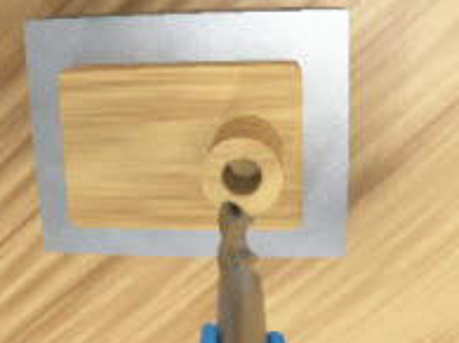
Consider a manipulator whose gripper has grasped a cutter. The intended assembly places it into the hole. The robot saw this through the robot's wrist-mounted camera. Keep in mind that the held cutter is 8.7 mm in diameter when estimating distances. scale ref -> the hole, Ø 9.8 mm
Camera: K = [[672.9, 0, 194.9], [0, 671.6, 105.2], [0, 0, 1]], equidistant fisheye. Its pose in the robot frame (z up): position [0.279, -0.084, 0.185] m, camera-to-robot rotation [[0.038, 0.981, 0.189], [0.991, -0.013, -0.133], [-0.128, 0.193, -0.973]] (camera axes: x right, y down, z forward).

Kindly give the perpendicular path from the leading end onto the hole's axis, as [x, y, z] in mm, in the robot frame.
[-7.7, 1.2, 0.0]

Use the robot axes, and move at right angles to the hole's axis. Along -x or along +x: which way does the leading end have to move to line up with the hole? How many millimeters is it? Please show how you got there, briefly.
Move right ≈ -0.4 mm, along [0.21, 0.98, 0.00]
Move farther from the camera ≈ -7.8 mm, along [0.98, -0.21, 0.00]
x: -0.4 × 0.21 + -7.8 × 0.98 = -7.7 mm
So: -x, 7.7 mm

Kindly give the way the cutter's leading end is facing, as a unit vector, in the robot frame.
[-0.01, -0.09, -1.00]

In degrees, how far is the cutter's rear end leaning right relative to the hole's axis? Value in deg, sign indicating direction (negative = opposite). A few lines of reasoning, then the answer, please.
Leading end at [235, 213]
50 mm back along its center line: [240, 312]
If it were straight, that would be at [215, 310]
The difference has a component of 24.8 px right
At about 5.69 px/mm, that's 24.8 / 5.69 = 4.4 mm
Its rear end leans asin(4.4 / 50) = 5° that way, so its leading end points left
So: 5

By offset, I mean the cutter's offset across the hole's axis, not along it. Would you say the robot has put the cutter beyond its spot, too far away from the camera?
Yes

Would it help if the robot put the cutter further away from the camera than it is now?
No

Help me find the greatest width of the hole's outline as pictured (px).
39 px

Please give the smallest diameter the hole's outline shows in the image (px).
37 px

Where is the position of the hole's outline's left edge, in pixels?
[222, 173]

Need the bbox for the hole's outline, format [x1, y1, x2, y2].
[222, 159, 261, 196]

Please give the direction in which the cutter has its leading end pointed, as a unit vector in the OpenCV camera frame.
[0.04, -0.20, 0.98]

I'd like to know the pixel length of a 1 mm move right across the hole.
4.0

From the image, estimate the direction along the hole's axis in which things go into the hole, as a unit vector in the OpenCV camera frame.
[0.13, -0.19, 0.97]
